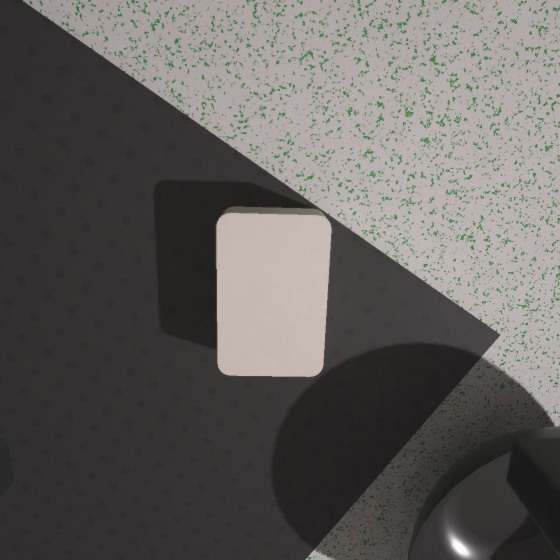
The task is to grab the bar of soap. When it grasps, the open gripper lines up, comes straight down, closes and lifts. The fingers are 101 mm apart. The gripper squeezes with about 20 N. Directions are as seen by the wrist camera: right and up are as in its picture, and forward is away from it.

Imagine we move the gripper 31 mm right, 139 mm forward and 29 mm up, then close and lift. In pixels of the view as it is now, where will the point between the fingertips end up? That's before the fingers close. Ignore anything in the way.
(334, 294)

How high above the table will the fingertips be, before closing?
1 mm

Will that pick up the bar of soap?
No

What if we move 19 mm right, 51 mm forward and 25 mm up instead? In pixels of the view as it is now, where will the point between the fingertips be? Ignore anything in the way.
(328, 316)

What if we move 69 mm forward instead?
(270, 383)

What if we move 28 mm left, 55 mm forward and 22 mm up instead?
(185, 324)

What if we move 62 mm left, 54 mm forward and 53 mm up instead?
(78, 230)

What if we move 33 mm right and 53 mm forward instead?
(372, 394)

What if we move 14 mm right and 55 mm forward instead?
(312, 393)
